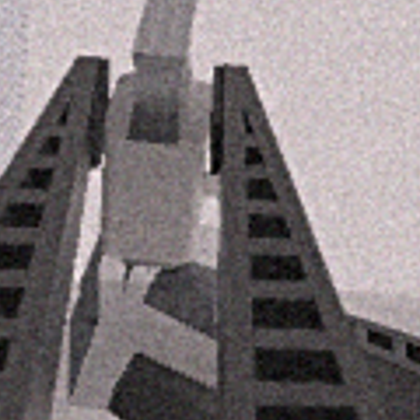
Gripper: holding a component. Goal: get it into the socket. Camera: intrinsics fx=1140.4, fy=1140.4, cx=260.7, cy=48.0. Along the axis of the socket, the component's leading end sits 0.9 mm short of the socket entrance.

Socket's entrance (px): [158, 254]
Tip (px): [150, 250]
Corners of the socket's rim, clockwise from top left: [134, 236], [191, 241], [183, 272], [123, 267]
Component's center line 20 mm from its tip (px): [156, 158]
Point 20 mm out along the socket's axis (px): [161, 152]
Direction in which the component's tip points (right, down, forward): [-0.10, 0.86, 0.50]
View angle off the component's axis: 50°
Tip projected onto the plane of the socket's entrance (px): [150, 255]
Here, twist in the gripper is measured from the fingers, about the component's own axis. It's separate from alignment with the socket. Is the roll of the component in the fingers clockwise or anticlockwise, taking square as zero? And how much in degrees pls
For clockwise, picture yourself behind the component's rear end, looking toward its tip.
Can't tell exactly from this view: somewhere between 27° clockwise and 3° anticlockwise. I'd look again from closer, or from another side.
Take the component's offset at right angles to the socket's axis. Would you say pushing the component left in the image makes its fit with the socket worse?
Yes
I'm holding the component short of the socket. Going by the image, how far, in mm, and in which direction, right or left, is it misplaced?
1.4 mm, left
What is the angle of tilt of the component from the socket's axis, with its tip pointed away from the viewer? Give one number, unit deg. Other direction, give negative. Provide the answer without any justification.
9
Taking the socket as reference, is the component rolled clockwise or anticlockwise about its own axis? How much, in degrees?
Hard to tell from this view: probably between 22° clockwise and 8° anticlockwise. A closer look or another angle would help.
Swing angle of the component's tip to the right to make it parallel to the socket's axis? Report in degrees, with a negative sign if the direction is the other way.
2
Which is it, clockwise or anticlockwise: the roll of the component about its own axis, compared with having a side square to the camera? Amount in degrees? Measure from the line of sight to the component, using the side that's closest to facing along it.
Can't tell exactly from this view: somewhere between 17° clockwise and 13° anticlockwise. I'd look again from closer, or from another side.
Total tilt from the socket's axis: 9°
